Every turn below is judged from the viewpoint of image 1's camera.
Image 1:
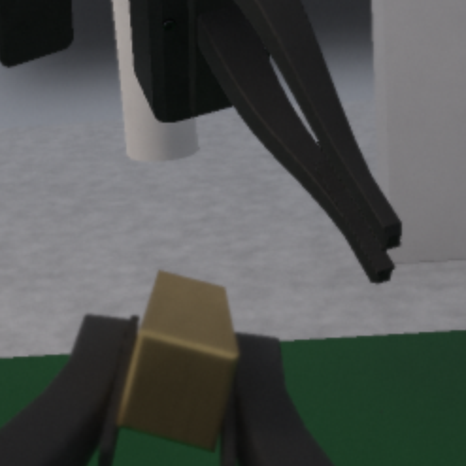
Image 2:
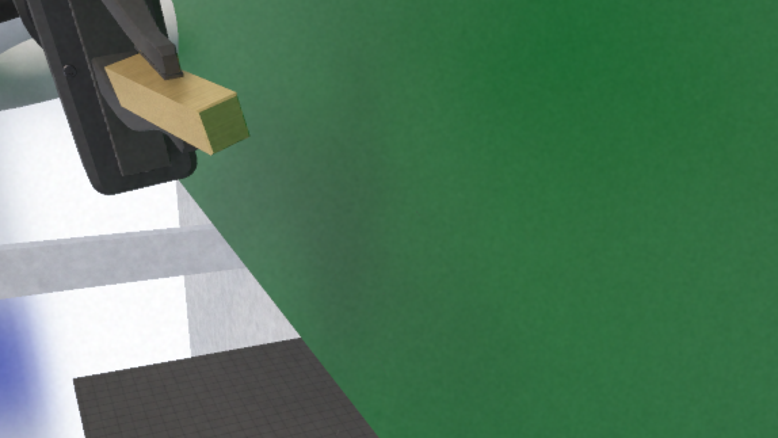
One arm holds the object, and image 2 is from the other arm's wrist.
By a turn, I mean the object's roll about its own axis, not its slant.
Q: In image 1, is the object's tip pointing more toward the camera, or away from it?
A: away

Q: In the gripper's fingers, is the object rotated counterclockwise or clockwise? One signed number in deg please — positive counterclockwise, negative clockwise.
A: -8
